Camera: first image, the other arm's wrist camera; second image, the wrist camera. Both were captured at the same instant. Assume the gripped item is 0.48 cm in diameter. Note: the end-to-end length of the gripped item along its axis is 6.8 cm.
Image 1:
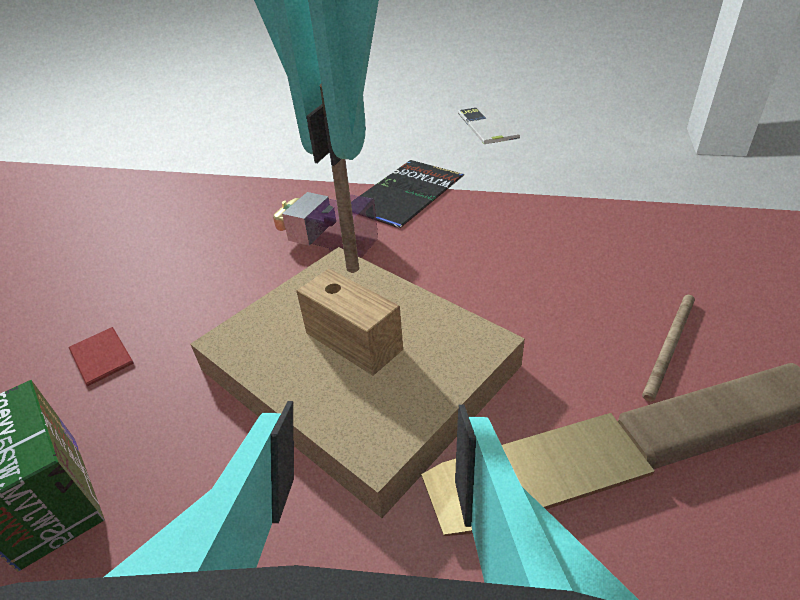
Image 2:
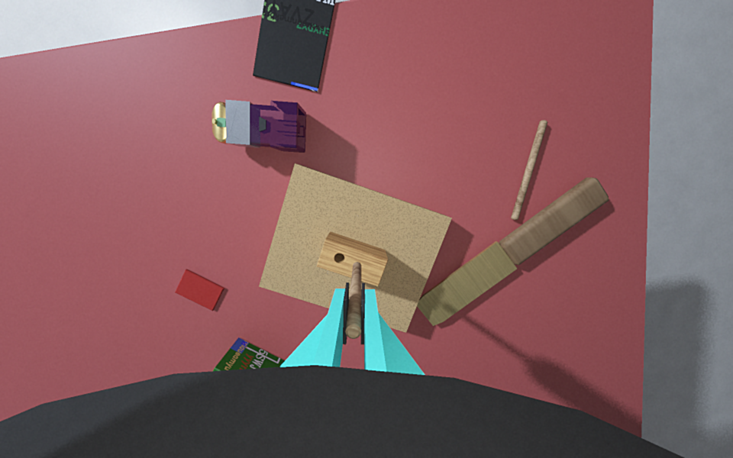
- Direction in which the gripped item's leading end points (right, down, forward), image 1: [0.06, 0.77, 0.64]
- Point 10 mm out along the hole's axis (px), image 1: [329, 268]
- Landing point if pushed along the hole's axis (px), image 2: [357, 259]
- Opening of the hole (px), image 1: [333, 288]

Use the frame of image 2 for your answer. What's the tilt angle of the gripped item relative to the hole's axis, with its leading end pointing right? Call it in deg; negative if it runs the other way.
0
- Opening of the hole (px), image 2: [339, 258]

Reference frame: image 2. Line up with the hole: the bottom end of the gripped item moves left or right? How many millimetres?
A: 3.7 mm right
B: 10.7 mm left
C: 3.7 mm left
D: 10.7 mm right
B

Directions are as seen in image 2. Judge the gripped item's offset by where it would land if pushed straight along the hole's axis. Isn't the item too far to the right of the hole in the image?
Yes
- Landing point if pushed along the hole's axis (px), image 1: [356, 295]
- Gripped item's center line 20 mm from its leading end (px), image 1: [346, 223]
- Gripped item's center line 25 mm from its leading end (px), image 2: [356, 282]
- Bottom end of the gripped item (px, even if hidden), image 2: [357, 265]
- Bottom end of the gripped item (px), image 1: [353, 270]
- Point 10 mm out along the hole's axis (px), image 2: [337, 263]
